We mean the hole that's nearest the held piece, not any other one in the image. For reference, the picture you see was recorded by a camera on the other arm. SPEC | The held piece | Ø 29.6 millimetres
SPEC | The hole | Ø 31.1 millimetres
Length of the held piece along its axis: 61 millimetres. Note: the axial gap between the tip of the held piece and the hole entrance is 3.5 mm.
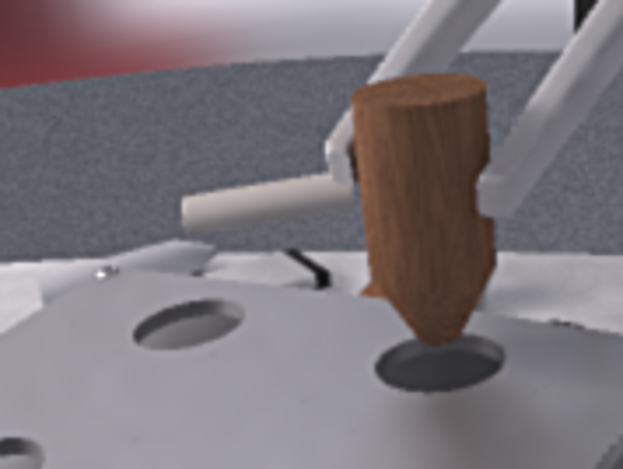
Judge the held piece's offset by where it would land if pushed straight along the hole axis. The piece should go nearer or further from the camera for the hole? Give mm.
Nearer, 6 mm.
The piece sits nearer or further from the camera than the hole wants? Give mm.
Further, 6 mm.
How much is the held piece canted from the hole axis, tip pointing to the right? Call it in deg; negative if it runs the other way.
0
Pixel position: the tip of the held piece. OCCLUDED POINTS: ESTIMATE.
(439, 336)
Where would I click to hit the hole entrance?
(440, 361)
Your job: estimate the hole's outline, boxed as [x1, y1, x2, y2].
[375, 333, 505, 392]
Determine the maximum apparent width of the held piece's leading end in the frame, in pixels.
42 px
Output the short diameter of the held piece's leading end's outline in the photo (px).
18 px
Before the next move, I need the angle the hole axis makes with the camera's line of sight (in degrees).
64°
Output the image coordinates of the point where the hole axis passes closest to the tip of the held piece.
(438, 348)
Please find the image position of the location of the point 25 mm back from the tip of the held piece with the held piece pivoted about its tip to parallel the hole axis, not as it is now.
(430, 239)
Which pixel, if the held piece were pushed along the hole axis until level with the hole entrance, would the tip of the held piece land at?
(440, 349)
